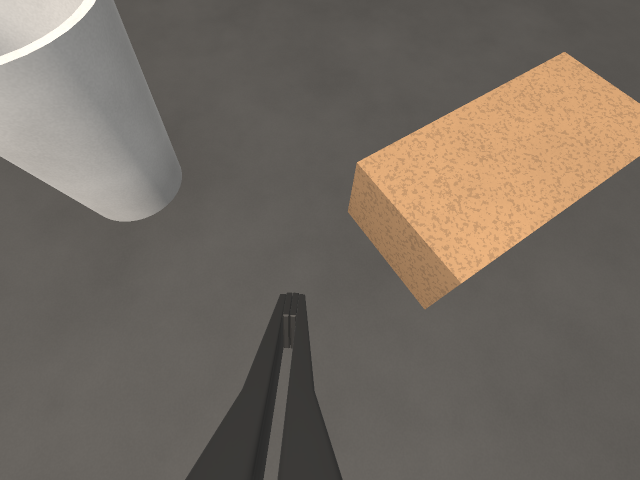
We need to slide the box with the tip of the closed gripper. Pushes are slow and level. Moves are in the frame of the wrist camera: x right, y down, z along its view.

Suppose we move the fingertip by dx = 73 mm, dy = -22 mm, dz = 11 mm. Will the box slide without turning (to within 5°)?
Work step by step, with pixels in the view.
The push goes from (293, 308) to (454, 254).
In the view, it goes mostly right.
The center of mass is at (498, 174). Projected to the push's height, it's at (489, 183).
The push's line passes below the center of mass.
Pushing right, below the center of mass, turns it counterclockwise.
Answer: No.

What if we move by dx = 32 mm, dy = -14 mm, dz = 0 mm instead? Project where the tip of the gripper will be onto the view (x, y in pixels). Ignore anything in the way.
(369, 275)

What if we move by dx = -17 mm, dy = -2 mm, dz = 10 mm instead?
(257, 299)

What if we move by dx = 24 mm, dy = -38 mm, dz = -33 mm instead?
(359, 211)

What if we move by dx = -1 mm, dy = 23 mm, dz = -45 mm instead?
(274, 424)

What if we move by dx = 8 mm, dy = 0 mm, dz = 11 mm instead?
(312, 303)
